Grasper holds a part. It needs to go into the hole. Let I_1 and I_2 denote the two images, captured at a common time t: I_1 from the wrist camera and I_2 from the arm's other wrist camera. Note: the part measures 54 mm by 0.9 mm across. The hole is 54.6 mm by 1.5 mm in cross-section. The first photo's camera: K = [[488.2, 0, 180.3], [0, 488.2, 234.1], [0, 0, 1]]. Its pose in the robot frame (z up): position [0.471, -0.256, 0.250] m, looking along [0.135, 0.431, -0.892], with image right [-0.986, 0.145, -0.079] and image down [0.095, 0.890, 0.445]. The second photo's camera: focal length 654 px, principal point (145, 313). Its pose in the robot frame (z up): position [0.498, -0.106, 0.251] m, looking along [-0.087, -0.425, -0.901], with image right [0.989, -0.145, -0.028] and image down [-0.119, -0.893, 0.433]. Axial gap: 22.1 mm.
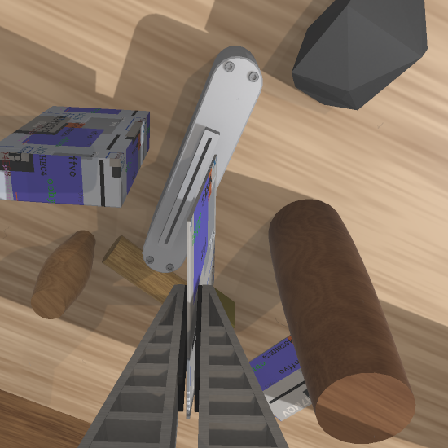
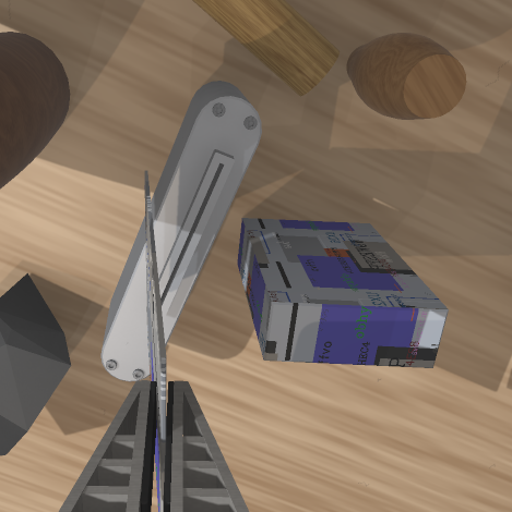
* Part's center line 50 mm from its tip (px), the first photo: (202, 269)
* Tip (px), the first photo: (214, 220)
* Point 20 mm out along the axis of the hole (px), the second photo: (190, 263)
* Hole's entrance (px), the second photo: (188, 241)
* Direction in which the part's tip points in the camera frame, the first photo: [0.14, -0.33, 0.93]
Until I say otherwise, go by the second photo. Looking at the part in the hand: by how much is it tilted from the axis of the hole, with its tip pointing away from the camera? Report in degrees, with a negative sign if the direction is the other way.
-7
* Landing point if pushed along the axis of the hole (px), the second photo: (149, 233)
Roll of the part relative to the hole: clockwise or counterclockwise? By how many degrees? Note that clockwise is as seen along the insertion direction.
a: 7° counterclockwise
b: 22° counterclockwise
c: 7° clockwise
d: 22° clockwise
b
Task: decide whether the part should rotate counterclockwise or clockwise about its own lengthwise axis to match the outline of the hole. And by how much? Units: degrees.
Clockwise, 22°
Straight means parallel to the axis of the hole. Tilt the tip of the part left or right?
Right
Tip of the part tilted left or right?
Left
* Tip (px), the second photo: (147, 257)
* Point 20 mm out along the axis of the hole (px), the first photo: (183, 211)
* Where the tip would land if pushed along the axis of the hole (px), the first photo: (215, 199)
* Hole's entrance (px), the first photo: (186, 193)
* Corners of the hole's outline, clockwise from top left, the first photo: (208, 139), (211, 140), (167, 242), (164, 241)
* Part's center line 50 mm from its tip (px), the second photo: (155, 358)
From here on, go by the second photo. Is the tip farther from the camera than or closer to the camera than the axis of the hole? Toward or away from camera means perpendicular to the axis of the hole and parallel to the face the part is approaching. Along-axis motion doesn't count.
Closer
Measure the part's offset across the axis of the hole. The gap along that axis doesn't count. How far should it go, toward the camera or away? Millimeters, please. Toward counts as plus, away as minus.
-2.9 mm
